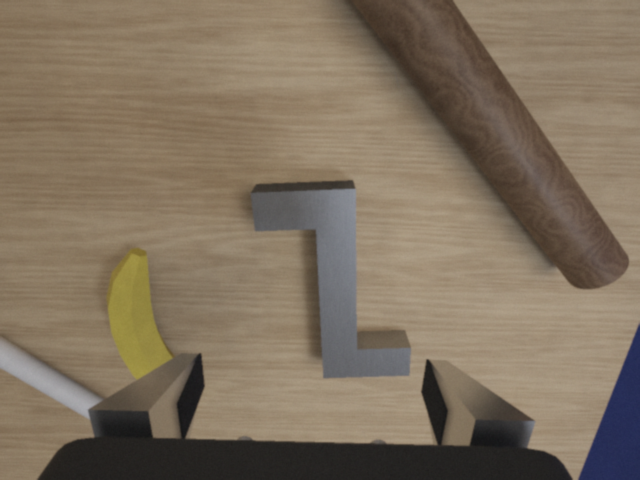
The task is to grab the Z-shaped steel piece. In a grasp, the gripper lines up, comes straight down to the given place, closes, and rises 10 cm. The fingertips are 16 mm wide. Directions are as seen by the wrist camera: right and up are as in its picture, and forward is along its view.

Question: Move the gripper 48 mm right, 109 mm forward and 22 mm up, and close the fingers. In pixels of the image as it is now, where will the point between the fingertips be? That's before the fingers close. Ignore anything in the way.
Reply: (389, 284)

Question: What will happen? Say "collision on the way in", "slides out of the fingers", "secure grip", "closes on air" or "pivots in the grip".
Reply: collision on the way in
